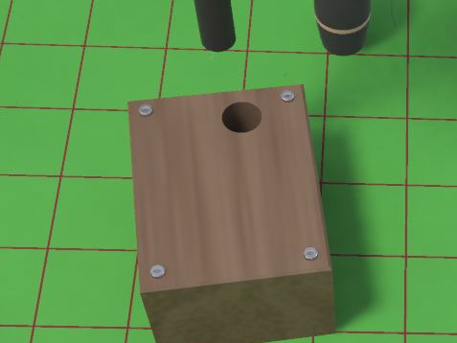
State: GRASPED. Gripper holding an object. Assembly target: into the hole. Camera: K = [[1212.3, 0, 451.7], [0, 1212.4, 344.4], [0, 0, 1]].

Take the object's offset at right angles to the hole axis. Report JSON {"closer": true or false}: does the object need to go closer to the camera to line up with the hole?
{"closer": true}
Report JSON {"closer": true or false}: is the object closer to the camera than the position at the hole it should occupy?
{"closer": false}
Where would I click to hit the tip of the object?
(218, 38)
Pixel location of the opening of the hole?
(241, 117)
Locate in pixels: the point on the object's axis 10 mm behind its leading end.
(214, 14)
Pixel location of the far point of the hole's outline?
(239, 102)
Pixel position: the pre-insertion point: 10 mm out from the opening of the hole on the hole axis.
(238, 95)
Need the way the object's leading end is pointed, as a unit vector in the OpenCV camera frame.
[-0.06, 0.48, 0.87]
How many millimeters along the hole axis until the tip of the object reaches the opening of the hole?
24.1 mm
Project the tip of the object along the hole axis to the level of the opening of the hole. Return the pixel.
(227, 93)
